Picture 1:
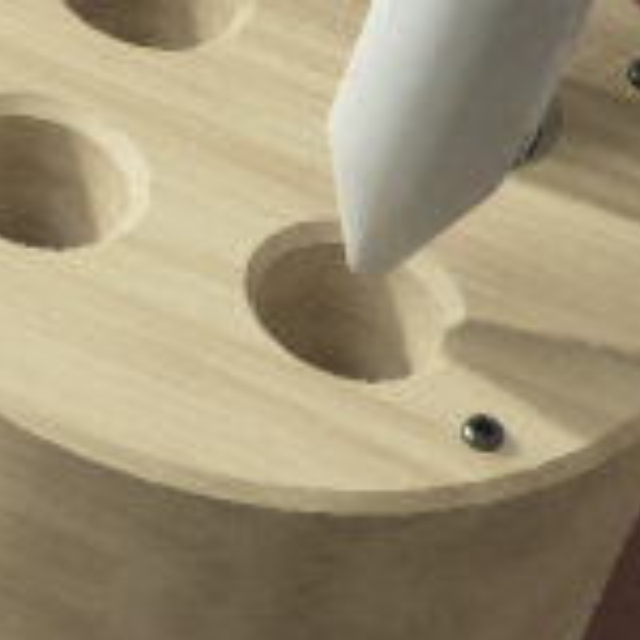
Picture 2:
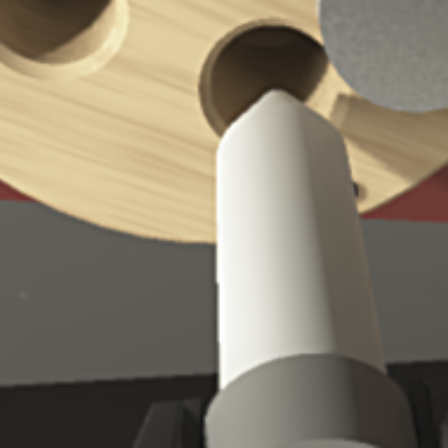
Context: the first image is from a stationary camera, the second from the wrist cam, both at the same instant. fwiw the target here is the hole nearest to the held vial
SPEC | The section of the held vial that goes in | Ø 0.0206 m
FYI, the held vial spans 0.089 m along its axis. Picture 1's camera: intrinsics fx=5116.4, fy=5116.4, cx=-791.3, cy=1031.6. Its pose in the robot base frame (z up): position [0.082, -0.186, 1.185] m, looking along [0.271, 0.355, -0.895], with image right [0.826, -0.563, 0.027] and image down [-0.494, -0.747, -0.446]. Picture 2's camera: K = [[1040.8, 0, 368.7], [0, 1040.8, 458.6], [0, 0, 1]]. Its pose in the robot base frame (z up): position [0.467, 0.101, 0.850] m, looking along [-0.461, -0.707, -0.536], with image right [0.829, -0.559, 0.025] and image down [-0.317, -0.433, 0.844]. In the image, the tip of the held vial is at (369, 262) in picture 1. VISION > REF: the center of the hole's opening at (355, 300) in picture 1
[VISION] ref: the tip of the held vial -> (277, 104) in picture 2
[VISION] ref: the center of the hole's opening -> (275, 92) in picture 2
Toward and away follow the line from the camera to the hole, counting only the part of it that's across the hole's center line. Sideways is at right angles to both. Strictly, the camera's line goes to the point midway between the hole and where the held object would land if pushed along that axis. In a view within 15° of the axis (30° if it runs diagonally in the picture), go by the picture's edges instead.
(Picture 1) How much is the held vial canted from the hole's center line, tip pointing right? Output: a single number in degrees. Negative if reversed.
0.0

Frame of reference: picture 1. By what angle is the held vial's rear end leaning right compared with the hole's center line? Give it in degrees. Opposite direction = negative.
0.0
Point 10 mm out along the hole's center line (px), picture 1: (381, 238)
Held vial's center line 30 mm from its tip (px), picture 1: (449, 67)
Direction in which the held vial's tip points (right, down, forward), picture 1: [-0.11, 0.59, 0.80]
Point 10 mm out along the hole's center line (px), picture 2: (278, 122)
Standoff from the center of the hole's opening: 5 mm
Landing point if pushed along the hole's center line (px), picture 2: (275, 88)
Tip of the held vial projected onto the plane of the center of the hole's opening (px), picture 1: (355, 295)
